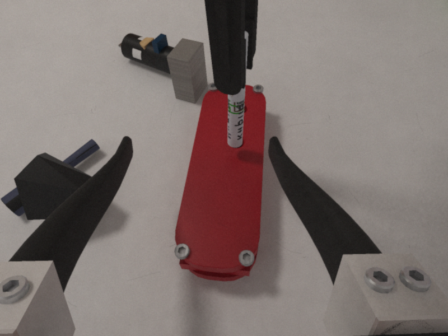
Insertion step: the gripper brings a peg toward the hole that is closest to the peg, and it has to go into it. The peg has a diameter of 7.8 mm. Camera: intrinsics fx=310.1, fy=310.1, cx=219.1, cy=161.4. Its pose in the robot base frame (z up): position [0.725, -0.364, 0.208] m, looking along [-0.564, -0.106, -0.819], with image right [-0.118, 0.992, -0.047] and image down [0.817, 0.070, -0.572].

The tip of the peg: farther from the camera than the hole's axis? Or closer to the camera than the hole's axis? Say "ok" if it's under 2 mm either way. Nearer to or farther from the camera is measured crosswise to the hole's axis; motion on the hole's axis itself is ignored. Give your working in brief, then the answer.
Tip at (234, 142), hole at (236, 141)
Gap along the axis ≈ 9.0 mm
Pushed straight in, it lands at (235, 152)
Its miss has a component of 11.0 px closer to the camera
Scale that way ≈ 1.41 px/mm
Offset = 11.0 / 1.41 = 7.8 mm
Final answer: closer
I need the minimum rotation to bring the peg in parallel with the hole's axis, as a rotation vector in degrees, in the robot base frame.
[1, 5, 0]
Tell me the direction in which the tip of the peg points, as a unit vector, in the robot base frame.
[0.09, -0.02, -1.00]
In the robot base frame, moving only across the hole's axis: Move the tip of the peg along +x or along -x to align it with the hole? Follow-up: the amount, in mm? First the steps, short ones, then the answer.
Move right ≈ 0.8 mm, along [-0.09, 1.00, 0.00]
Move farther from the camera ≈ 7.8 mm, along [-1.00, -0.09, 0.00]
x: 0.8 × -0.09 + 7.8 × -1.0 = -7.9 mm
Final answer: 7.9 mm -x
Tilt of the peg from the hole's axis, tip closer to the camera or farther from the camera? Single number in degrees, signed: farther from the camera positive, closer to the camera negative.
-5
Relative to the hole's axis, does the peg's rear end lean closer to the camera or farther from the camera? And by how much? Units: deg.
5° farther
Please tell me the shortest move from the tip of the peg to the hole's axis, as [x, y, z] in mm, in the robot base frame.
[-7.8, 0.1, 0.0]
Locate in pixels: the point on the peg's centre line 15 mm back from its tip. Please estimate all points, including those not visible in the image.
(235, 121)
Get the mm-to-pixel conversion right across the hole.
1.8
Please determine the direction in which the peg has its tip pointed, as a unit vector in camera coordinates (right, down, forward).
[0.02, 0.64, 0.76]
